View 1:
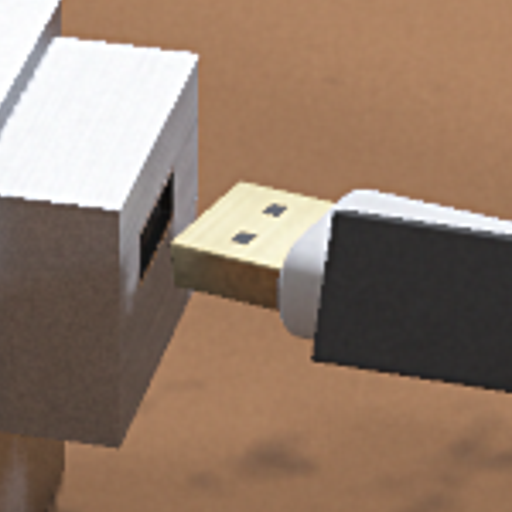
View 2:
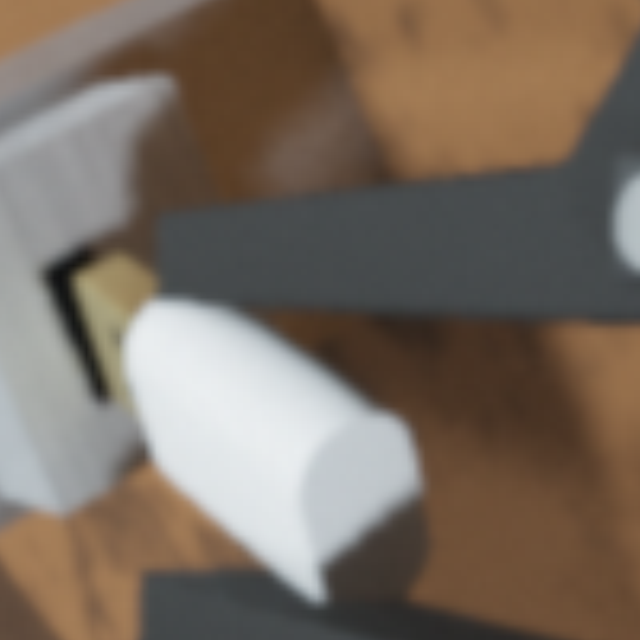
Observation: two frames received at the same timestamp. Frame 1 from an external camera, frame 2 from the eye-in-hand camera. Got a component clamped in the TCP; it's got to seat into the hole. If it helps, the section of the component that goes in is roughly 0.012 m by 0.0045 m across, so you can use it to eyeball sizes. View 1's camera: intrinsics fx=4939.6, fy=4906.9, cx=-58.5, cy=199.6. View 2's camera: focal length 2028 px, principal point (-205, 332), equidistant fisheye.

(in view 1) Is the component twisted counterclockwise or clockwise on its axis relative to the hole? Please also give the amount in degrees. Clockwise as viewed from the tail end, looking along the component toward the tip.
1° counterclockwise
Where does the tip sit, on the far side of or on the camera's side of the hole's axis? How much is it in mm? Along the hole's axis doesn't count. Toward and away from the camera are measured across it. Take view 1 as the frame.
0.2 mm to the far side
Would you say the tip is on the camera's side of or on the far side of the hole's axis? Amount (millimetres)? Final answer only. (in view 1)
0.2 mm to the far side
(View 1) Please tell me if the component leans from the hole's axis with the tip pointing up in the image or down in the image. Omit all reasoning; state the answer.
Up
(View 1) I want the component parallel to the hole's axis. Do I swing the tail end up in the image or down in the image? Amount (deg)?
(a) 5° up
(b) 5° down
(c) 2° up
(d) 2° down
a
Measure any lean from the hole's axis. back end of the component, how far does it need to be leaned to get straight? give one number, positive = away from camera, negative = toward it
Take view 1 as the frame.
+18°
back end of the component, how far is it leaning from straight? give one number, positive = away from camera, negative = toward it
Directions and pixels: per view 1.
-18°
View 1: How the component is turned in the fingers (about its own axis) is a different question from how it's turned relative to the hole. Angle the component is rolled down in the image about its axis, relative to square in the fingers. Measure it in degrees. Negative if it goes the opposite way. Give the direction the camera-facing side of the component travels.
31
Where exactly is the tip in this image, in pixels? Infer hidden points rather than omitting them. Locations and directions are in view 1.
(206, 233)
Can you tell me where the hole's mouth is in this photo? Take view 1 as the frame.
(155, 226)
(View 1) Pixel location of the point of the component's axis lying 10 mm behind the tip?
(304, 256)
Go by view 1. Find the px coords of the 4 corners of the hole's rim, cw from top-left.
(173, 168), (172, 215), (138, 285), (138, 237)
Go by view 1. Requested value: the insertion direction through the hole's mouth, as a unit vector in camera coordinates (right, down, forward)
[-0.96, -0.13, 0.25]
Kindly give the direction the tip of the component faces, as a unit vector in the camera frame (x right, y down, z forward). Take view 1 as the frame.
[-0.82, -0.20, 0.54]
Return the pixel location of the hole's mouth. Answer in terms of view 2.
(92, 325)
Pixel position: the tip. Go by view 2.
(117, 326)
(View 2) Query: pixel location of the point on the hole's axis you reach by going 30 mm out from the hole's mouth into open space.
(279, 344)
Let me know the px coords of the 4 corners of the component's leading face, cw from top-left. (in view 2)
(72, 276), (121, 250), (160, 373), (113, 399)
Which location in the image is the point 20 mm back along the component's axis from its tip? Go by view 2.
(246, 426)
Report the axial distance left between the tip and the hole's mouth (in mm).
4.5
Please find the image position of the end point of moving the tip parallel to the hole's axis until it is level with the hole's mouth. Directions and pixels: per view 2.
(93, 323)
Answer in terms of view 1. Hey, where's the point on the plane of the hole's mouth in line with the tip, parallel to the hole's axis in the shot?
(156, 226)
